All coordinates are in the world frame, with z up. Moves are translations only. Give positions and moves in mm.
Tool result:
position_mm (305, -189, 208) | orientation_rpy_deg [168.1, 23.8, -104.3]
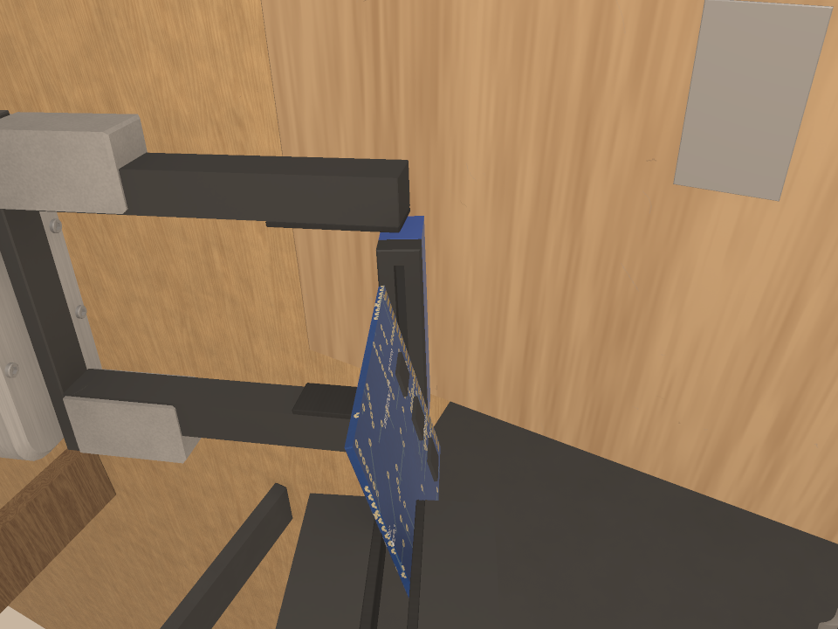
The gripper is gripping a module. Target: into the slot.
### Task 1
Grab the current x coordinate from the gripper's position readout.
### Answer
305
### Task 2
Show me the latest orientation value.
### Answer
[168.1, 23.8, -104.3]
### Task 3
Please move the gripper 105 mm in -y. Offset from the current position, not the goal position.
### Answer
(0, -105, 0)
